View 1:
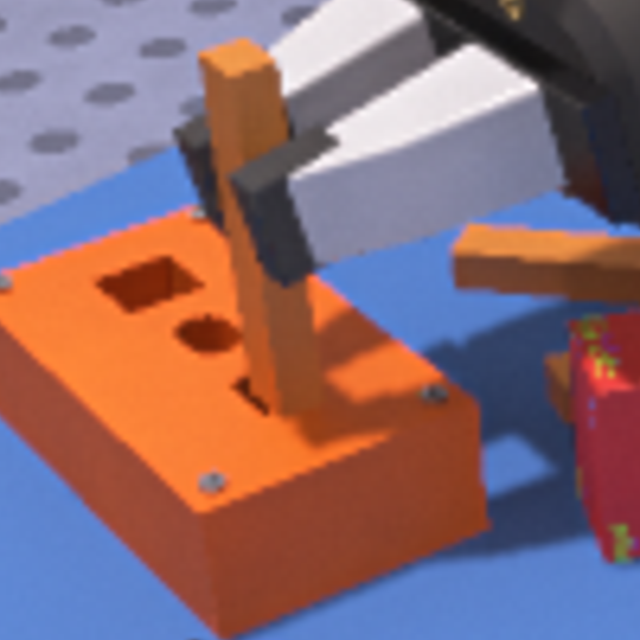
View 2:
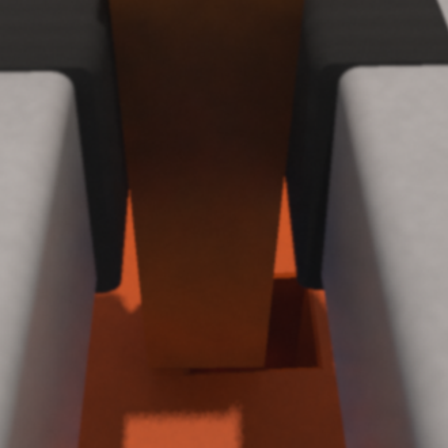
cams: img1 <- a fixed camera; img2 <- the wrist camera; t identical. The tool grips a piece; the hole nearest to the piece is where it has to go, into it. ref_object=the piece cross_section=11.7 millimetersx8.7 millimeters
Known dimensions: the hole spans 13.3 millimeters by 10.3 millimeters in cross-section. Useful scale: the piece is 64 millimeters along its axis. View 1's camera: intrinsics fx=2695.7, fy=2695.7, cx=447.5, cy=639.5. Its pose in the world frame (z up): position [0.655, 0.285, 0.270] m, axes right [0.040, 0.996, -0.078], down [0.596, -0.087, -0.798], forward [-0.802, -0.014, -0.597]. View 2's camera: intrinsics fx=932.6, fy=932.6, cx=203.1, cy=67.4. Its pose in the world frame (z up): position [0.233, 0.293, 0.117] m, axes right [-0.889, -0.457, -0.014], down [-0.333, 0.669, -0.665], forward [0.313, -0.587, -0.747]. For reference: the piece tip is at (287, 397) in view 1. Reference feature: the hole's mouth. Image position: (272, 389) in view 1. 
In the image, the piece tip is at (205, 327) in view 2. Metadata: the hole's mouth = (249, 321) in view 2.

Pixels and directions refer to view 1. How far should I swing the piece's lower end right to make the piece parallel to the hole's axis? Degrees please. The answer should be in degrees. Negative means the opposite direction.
-1
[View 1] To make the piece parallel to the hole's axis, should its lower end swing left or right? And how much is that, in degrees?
Left, 1°
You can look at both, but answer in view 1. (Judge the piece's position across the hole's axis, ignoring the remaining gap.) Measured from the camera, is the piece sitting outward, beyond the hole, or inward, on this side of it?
Inward
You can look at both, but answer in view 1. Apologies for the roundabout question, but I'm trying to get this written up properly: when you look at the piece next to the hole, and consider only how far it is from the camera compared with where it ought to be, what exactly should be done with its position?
Move it farther from the camera
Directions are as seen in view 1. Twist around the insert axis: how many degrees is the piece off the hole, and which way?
2°, clockwise
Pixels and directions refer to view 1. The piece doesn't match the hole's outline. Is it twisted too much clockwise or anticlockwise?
clockwise
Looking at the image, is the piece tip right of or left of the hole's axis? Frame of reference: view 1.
Right
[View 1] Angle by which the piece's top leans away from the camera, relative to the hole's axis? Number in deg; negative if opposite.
1
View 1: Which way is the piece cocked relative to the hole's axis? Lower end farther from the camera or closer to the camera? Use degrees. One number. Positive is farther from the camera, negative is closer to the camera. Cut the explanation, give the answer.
-1
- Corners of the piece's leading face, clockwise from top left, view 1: (250, 391), (294, 375), (325, 403), (281, 419)
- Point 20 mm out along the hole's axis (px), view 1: (258, 288)
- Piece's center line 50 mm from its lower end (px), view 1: (249, 134)
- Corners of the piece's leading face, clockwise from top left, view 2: (150, 290), (259, 289), (263, 367), (147, 368)
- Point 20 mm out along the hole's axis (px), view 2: (254, 217)
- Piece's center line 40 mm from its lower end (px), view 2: (205, 71)
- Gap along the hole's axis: 0.3 mm
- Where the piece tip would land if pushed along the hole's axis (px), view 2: (205, 328)
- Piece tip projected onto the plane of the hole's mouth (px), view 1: (288, 398)
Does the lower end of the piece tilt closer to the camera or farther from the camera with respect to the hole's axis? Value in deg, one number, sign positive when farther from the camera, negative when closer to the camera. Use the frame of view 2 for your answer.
0
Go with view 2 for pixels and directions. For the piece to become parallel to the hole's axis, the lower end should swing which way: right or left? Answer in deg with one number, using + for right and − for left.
1
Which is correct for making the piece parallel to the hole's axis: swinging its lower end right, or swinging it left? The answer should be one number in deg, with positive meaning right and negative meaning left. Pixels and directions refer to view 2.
1
